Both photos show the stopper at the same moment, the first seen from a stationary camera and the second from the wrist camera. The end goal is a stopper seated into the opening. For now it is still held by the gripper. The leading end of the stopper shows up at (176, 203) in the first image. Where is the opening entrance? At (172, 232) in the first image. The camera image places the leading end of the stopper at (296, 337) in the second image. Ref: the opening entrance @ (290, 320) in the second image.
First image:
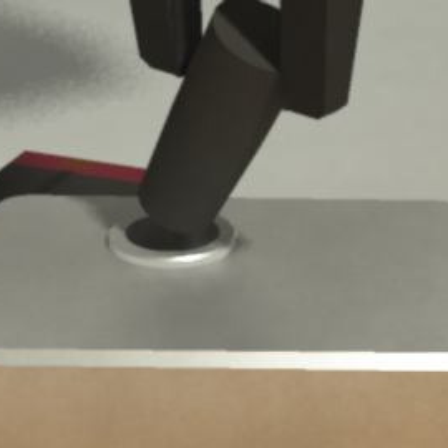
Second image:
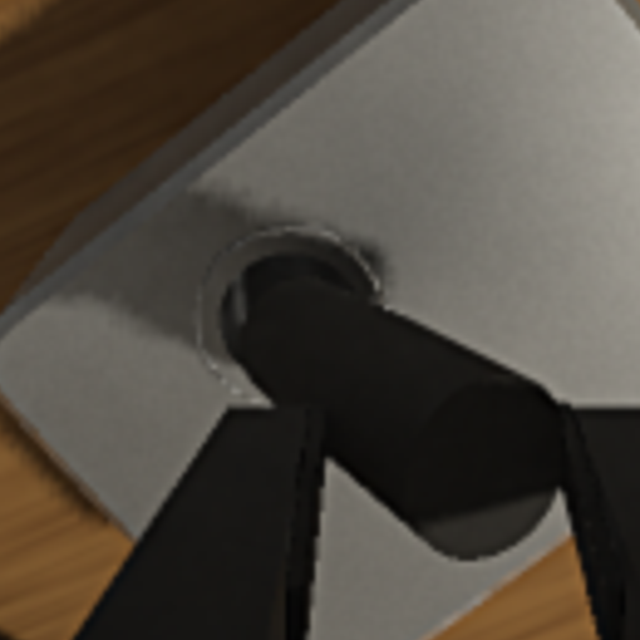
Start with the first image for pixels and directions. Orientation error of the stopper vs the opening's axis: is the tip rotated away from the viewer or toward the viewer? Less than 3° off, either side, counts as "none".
away

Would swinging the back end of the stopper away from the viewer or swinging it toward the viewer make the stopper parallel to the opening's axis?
away
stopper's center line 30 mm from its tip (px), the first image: (244, 70)
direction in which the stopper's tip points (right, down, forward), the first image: [-0.41, 0.62, 0.66]
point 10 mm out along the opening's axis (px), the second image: (283, 354)
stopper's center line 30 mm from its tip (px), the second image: (443, 436)
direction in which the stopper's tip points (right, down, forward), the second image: [-0.49, -0.15, 0.86]
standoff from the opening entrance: 5.3 mm
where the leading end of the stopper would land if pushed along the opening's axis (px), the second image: (299, 320)
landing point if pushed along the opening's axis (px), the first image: (177, 233)
